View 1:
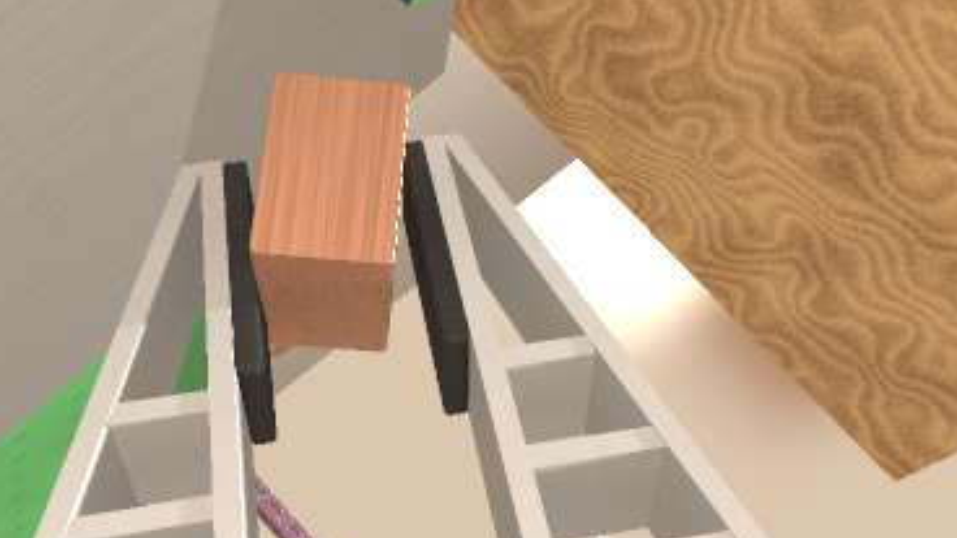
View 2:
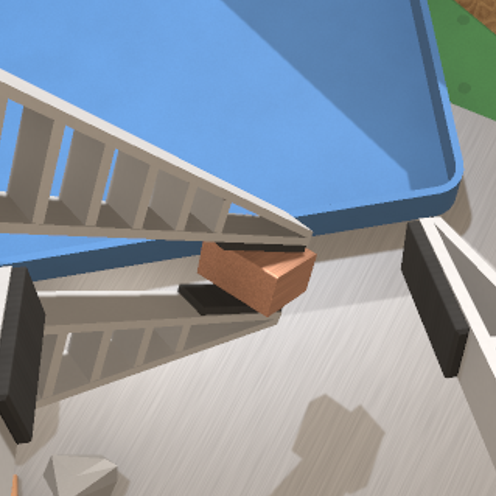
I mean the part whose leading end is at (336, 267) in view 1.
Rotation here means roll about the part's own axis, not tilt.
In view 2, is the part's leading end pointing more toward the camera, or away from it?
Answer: Toward

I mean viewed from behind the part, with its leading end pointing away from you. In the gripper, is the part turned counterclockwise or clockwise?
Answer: Clockwise
